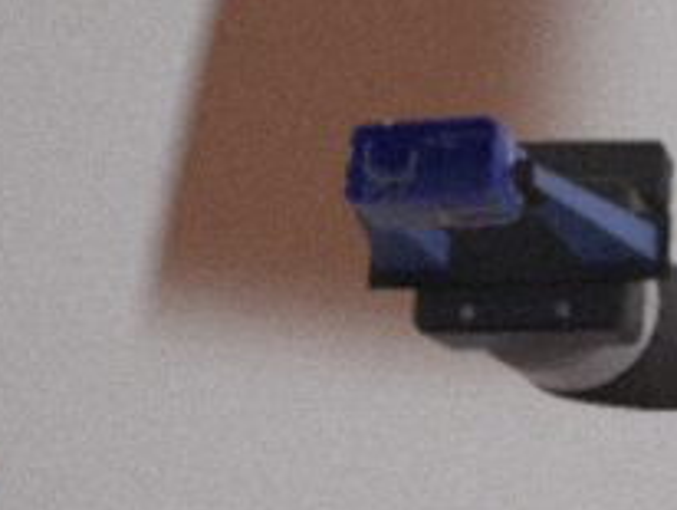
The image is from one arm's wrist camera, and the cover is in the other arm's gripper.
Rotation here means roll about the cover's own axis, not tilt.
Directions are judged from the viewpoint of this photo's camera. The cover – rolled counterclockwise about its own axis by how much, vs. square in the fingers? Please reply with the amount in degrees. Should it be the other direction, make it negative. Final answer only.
0.0
